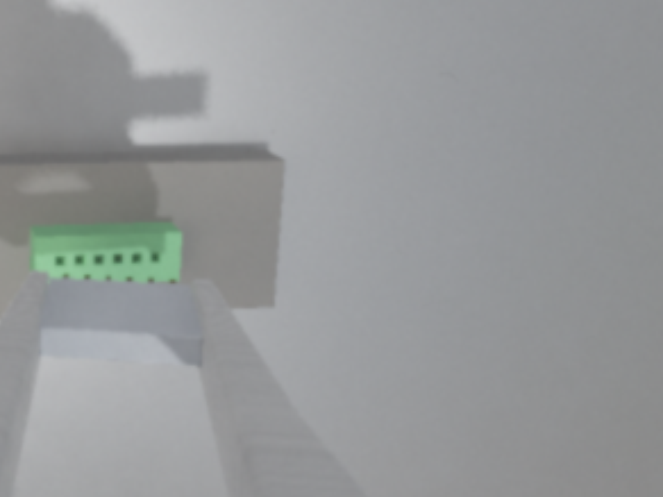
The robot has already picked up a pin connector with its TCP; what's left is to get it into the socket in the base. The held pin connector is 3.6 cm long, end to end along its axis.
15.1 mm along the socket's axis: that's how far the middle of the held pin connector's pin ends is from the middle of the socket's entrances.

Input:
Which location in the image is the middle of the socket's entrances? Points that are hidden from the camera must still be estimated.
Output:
x=108, y=259
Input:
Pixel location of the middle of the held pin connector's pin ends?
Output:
x=118, y=279
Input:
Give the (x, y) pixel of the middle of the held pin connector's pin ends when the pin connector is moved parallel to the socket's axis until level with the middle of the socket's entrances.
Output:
x=104, y=256
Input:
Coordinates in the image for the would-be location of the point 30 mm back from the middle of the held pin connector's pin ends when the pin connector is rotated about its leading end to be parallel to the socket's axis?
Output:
x=155, y=337
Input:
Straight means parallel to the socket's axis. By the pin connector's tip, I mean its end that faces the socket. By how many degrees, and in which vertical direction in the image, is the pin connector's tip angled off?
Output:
2° down
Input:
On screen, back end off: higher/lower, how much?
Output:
Higher, 2°
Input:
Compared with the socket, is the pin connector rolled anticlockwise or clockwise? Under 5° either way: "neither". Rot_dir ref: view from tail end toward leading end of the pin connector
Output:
neither
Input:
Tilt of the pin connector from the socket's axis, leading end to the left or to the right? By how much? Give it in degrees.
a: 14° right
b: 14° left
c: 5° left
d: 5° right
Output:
a
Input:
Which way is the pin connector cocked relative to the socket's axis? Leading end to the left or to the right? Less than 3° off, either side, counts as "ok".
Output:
right
